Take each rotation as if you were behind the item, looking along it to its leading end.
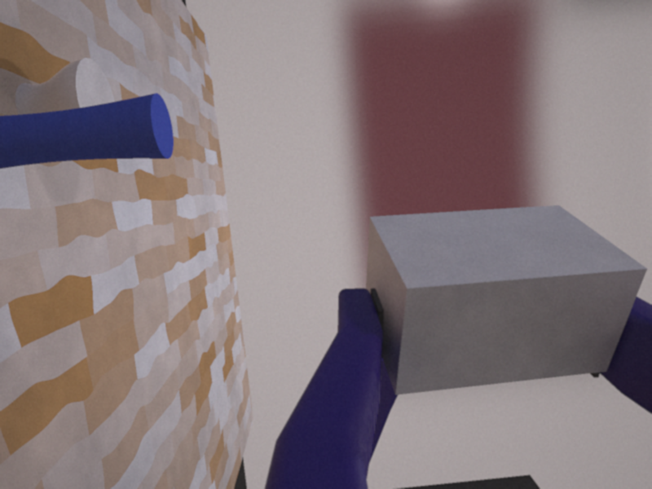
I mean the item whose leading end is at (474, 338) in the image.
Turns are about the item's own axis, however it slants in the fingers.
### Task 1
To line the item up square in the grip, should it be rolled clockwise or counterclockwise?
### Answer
Clockwise

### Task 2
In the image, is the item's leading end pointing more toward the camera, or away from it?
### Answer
Away

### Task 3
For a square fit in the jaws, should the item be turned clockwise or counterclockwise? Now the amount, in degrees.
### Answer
5.2° clockwise
